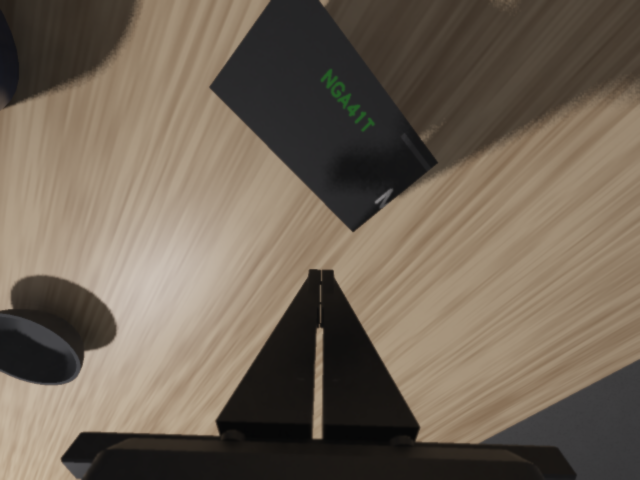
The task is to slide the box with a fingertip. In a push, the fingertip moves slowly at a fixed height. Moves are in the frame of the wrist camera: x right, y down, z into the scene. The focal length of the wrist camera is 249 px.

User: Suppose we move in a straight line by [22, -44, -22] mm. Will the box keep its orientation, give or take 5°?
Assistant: No

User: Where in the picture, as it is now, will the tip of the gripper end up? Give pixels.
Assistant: [373, 179]

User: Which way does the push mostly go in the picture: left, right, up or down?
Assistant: up

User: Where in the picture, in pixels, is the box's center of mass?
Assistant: [328, 124]

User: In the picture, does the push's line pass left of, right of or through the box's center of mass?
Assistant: Right of it

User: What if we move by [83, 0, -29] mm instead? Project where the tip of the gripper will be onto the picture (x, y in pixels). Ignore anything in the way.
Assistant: [539, 290]

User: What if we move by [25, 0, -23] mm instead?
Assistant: [382, 287]

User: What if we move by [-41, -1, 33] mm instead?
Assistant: [256, 268]

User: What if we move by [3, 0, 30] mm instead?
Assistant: [325, 270]
